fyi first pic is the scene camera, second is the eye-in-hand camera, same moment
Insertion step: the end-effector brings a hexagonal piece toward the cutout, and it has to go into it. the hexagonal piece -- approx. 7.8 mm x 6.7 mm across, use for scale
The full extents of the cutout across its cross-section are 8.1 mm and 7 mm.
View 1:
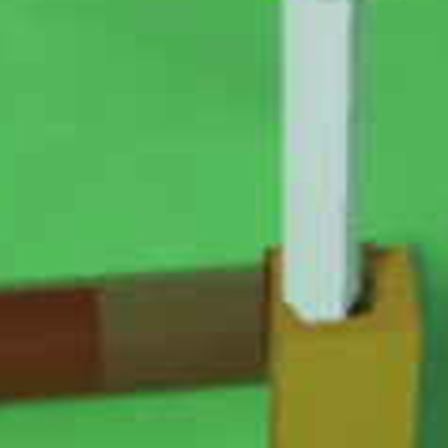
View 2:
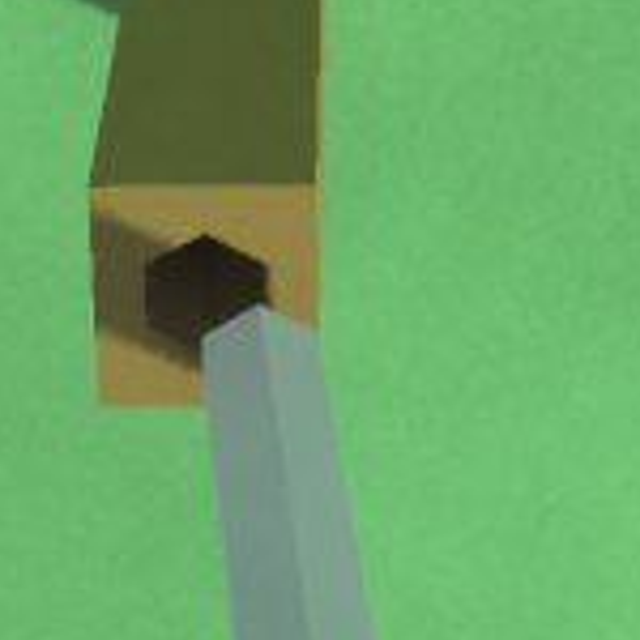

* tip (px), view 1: [321, 296]
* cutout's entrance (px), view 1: [345, 290]
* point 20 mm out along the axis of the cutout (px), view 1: [353, 146]
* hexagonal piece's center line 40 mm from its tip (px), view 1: [325, 17]
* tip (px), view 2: [260, 361]
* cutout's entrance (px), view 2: [205, 298]
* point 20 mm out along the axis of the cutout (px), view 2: [189, 464]
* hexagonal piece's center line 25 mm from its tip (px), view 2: [295, 596]
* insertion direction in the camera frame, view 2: [-0.01, -0.44, 0.90]
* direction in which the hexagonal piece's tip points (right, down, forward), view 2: [-0.11, -0.47, 0.88]
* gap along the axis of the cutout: 2 mm
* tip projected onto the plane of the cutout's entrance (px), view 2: [261, 342]
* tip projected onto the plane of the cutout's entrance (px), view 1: [320, 313]

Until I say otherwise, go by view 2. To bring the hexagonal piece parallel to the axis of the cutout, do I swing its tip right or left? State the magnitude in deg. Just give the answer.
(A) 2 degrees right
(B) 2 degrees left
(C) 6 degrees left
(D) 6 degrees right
D

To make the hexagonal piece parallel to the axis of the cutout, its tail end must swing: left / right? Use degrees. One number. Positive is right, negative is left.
-6

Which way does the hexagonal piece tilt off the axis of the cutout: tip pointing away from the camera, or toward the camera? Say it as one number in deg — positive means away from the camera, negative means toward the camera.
-1

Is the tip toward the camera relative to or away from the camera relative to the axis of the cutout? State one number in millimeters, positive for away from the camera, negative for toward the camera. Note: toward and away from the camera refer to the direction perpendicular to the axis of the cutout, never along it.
3

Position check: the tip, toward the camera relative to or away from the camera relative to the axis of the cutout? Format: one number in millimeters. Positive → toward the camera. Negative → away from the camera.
-3
